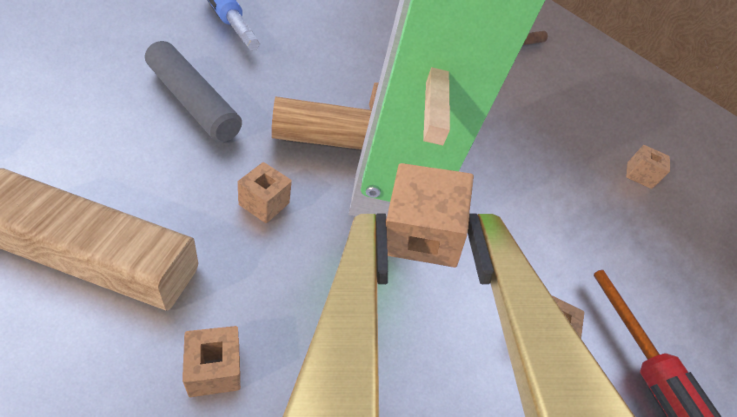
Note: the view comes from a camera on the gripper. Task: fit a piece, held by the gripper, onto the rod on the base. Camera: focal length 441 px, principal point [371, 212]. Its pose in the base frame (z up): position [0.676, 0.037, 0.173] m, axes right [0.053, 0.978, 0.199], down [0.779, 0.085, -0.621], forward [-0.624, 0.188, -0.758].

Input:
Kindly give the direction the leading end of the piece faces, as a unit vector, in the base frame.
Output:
[-0.96, 0.22, 0.19]

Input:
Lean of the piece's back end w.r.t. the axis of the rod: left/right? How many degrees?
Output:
Left, 7°

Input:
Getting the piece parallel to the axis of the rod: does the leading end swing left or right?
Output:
Left

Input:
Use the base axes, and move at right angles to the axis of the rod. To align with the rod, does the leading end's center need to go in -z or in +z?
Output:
-z

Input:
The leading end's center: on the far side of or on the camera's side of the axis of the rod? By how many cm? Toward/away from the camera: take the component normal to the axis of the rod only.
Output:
Camera's side, 0.32 cm

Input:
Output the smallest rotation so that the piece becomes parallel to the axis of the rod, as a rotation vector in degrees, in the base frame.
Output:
[-2, -11, 4]

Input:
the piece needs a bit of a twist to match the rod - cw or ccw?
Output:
cw

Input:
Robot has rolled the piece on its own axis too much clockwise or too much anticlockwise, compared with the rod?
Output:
anticlockwise

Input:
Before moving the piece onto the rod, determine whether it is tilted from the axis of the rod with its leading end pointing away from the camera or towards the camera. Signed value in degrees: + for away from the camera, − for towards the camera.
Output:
-9

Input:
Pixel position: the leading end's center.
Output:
[432, 188]

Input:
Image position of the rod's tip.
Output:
[436, 135]

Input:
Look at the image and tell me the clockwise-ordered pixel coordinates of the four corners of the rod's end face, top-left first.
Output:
[429, 125], [449, 129], [443, 145], [423, 141]

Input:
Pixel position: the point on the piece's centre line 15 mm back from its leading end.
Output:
[424, 240]

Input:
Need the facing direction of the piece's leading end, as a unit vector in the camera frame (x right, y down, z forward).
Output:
[0.21, -0.84, 0.50]

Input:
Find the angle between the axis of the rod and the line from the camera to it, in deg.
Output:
39°

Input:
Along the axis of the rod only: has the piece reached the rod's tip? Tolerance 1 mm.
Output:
No

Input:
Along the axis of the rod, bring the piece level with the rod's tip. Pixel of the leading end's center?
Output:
[434, 126]
